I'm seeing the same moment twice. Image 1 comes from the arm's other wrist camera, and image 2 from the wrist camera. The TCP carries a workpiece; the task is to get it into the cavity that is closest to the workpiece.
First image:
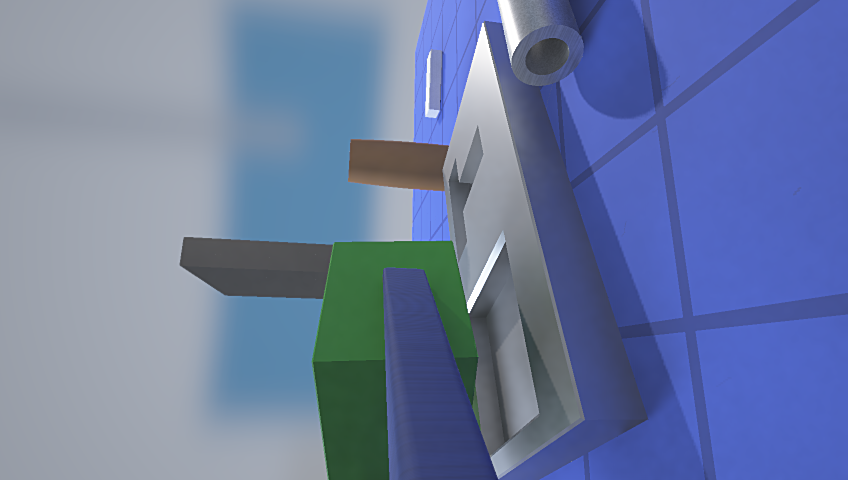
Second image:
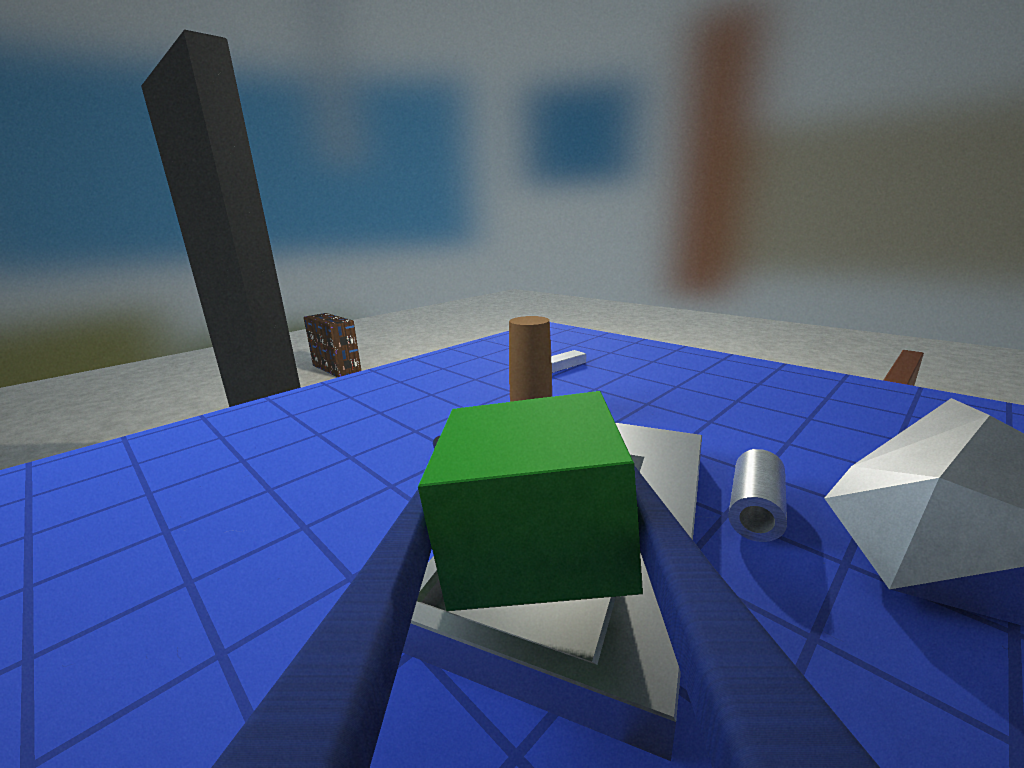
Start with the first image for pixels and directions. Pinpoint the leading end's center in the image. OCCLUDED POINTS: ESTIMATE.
[457, 355]
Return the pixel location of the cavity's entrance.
[490, 352]
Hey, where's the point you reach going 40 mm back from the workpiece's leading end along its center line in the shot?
[342, 359]
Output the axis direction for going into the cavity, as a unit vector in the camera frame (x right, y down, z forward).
[0.98, 0.06, 0.17]
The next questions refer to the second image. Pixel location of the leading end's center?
[540, 541]
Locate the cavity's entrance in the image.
[533, 562]
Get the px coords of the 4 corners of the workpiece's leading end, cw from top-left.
[470, 504], [609, 489], [643, 595], [446, 612]
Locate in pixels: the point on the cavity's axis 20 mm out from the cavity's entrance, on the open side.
[532, 518]
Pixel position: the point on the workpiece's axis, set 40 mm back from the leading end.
[526, 440]
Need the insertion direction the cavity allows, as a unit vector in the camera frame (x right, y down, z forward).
[0.03, 0.94, 0.35]
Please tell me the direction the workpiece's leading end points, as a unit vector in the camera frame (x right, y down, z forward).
[0.14, 0.94, 0.30]
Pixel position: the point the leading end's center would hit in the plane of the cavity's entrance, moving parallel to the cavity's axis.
[541, 571]
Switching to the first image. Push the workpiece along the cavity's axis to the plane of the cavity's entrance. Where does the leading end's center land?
[495, 356]
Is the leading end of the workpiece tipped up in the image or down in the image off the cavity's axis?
up
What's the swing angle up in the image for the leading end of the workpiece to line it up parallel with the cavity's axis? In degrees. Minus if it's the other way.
-2.5
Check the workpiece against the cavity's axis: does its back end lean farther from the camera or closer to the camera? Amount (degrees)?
farther, 6.3 degrees
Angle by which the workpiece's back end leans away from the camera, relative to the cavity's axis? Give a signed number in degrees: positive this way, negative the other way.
+6.3
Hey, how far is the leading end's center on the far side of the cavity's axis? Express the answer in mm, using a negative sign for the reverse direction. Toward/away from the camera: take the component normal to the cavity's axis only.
-5.6
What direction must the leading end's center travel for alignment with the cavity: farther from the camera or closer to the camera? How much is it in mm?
farther, 5.6 mm
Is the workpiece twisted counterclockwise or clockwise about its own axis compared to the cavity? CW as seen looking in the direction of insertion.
counterclockwise
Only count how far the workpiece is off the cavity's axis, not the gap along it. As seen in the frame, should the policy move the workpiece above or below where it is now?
Above
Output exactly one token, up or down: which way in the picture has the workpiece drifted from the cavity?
down
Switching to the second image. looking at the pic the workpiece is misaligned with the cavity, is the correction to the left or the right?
to the left
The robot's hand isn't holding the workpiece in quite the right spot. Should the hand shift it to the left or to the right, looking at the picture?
It should shift it to the left.
